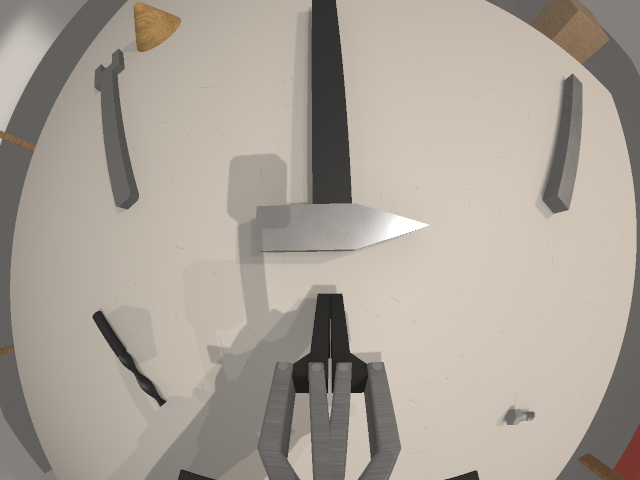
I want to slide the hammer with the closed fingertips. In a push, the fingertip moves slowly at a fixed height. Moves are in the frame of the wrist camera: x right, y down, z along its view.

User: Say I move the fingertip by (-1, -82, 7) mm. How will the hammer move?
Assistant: It slides along with almost no turn.
